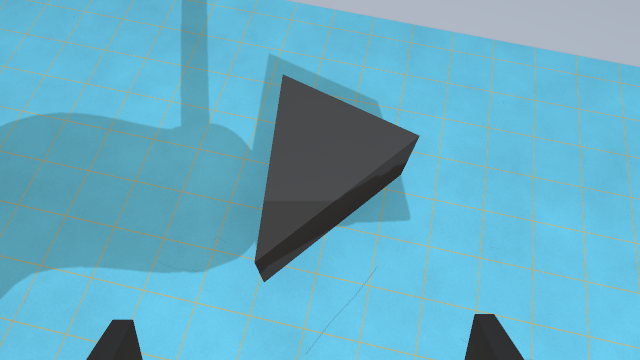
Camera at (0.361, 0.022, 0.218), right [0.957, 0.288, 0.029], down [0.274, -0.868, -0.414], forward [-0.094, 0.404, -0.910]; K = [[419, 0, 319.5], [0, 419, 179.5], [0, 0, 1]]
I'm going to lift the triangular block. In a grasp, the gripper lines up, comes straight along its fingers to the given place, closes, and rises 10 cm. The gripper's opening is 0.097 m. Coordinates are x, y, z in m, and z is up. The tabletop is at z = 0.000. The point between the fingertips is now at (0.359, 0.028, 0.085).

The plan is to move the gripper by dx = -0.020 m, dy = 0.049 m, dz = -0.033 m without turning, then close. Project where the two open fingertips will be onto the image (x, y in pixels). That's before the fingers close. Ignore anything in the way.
(178, 217) and (410, 216)

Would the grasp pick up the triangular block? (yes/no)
no
